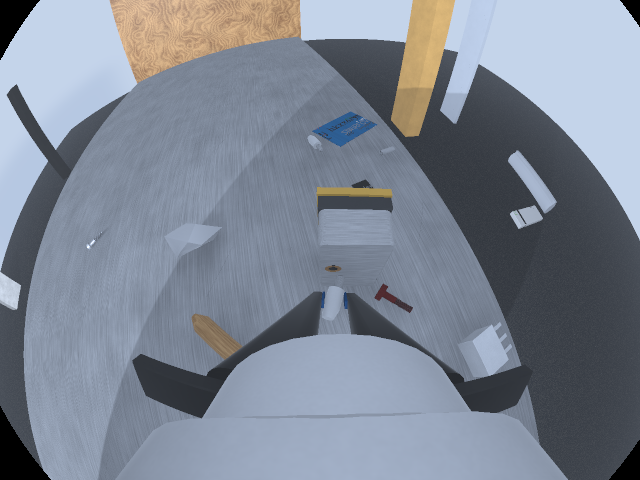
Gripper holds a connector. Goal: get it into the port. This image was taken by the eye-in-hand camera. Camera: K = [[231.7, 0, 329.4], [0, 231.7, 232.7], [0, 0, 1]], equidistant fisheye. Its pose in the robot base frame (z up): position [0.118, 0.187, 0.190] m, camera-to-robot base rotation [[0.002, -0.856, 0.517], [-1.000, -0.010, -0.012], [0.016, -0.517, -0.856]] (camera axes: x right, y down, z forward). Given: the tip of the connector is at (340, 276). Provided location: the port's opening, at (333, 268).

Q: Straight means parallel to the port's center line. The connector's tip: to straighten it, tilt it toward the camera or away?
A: Toward, by 7.2°.

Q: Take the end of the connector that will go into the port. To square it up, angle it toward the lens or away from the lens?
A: Toward the lens

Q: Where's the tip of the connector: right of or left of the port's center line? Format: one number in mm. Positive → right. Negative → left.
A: +5.2

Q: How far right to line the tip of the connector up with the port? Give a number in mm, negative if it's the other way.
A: -5.2

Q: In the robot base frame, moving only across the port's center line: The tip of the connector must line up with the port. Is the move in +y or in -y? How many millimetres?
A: 5.6 mm +y

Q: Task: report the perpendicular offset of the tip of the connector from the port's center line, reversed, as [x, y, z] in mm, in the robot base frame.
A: [0.0, 5.6, 8.3]

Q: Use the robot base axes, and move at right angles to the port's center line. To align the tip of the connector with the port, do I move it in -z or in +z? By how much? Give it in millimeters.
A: 8.3 mm +z

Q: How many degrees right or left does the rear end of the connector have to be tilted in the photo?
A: 16.2° right.

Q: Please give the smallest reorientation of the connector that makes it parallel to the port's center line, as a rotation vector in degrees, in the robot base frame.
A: [0, -6, 17]

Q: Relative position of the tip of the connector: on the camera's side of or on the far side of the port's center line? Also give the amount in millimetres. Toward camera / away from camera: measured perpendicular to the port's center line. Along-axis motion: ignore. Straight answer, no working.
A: 8.6 mm to the far side

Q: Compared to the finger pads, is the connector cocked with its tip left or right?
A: Right
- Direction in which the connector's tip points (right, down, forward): [0.28, -0.76, 0.59]
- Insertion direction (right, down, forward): [0.00, -0.86, 0.52]
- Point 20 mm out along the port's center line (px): (333, 297)
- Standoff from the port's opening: 2.2 mm
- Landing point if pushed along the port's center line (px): (340, 273)
